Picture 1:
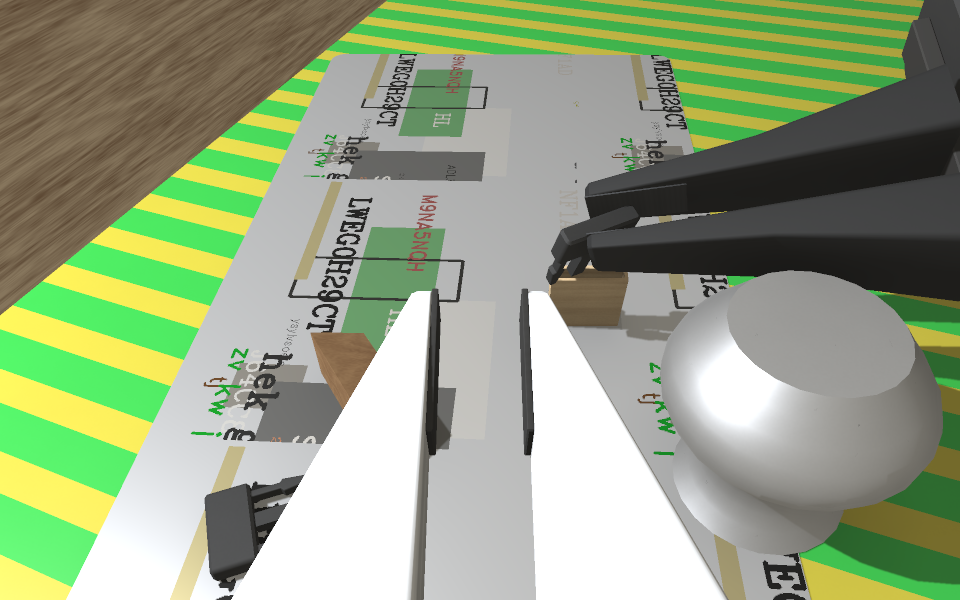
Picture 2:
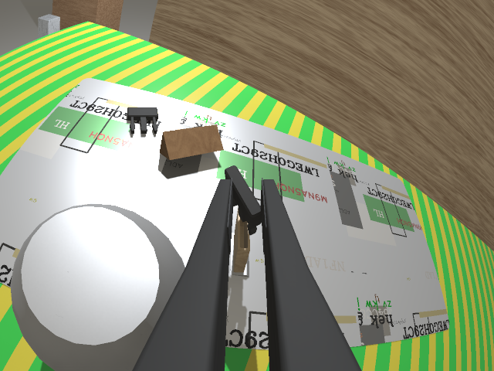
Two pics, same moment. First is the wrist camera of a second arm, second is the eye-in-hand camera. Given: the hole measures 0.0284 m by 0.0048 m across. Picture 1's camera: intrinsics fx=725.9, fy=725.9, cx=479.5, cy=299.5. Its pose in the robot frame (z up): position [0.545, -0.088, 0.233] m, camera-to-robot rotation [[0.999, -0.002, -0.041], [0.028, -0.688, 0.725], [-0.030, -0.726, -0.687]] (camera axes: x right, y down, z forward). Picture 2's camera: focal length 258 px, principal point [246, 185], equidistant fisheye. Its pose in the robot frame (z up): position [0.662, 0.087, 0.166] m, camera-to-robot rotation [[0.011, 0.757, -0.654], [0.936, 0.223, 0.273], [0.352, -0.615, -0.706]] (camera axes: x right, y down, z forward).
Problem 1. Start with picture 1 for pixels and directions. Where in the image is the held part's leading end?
[574, 270]

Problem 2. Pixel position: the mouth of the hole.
[589, 273]

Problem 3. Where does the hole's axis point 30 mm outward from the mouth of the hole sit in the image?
[596, 227]

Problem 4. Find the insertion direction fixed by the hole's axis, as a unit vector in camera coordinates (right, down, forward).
[0.04, 0.54, 0.84]

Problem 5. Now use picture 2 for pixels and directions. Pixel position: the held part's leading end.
[243, 217]

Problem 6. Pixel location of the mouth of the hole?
[243, 227]

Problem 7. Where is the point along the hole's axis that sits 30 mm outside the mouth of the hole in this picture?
[249, 198]

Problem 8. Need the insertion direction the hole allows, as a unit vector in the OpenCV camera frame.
[-0.11, 0.65, 0.75]

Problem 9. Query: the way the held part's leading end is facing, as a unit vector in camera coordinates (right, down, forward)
[0.00, 0.50, 0.87]

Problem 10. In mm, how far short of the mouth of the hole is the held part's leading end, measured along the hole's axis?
1.9 mm

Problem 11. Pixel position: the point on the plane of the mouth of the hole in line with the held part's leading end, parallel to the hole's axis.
[243, 219]

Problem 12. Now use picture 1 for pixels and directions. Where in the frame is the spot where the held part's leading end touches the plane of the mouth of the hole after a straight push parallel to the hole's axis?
[573, 273]

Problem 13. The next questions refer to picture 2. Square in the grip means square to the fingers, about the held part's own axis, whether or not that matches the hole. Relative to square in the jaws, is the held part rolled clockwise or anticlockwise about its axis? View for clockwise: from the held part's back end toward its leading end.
anticlockwise

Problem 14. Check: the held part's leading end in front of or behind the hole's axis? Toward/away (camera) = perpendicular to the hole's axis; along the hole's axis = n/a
behind

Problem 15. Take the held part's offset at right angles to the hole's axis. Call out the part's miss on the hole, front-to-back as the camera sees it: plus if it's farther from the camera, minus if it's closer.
+6.1 mm

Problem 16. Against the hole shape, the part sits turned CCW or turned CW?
CCW

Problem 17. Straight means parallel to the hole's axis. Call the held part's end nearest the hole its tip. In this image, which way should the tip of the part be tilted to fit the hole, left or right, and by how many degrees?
Left, 5 degrees

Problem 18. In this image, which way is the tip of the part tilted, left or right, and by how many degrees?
Right, 5 degrees

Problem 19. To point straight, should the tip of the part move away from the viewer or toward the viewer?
toward

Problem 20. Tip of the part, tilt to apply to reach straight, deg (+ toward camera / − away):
12°
